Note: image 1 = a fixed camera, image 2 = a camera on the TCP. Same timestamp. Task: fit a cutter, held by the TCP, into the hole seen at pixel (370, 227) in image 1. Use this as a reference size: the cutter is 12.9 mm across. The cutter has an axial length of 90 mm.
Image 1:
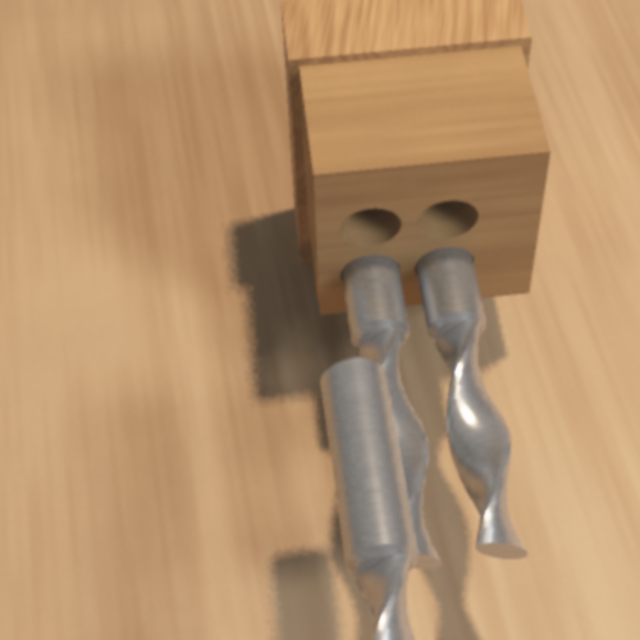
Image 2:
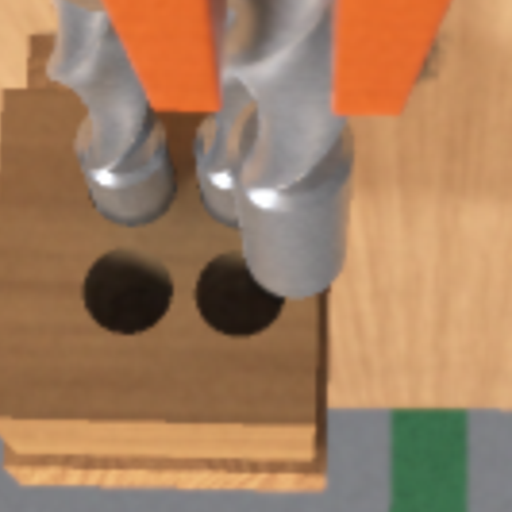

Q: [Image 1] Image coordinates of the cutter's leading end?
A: [352, 372]
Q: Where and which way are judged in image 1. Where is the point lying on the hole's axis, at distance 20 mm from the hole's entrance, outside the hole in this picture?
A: [382, 304]
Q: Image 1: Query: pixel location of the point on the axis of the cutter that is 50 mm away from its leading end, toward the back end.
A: [392, 620]
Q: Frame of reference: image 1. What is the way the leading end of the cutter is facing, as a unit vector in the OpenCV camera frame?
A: [-0.12, -0.70, 0.70]
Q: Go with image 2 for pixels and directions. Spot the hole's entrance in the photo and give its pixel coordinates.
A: [240, 293]
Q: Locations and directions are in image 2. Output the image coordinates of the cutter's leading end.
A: [295, 250]
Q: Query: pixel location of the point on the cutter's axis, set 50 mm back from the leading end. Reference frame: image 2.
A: [289, 112]
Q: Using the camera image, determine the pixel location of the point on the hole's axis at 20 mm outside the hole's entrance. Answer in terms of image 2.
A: [235, 254]
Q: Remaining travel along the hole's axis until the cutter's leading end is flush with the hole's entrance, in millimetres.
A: 38.1 mm
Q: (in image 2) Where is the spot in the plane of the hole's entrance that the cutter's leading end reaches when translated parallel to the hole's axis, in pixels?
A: [295, 326]
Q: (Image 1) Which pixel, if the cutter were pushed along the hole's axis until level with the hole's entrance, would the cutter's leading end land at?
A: [331, 218]
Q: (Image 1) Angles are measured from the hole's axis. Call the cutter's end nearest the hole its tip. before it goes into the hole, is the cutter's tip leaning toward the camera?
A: no
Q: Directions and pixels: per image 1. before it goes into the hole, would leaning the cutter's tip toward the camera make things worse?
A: no
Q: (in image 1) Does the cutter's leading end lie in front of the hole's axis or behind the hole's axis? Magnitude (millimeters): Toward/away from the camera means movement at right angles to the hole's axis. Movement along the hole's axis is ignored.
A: in front, 5.5 mm
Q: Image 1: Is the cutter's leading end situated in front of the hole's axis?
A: yes
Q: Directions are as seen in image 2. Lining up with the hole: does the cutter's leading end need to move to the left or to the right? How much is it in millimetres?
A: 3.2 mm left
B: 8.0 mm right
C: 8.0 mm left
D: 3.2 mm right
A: C
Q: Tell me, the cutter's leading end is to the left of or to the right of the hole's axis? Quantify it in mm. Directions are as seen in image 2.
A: right, 8.0 mm
